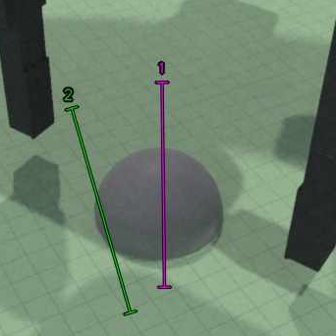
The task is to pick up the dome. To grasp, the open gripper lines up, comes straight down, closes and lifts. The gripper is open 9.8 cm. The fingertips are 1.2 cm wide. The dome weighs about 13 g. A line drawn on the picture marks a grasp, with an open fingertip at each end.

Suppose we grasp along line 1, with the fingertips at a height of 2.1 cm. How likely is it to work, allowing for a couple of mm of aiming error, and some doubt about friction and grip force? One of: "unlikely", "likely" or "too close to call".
unlikely
